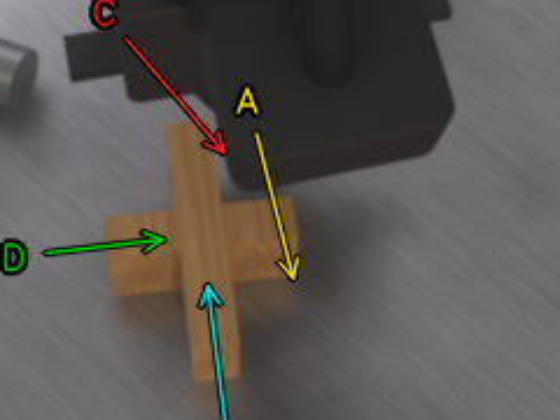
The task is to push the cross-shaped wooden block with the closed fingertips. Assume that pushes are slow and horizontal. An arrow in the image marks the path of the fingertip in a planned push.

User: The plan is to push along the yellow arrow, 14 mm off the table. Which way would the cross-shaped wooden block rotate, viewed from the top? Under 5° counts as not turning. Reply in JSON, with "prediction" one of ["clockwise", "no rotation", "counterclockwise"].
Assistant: {"prediction": "clockwise"}
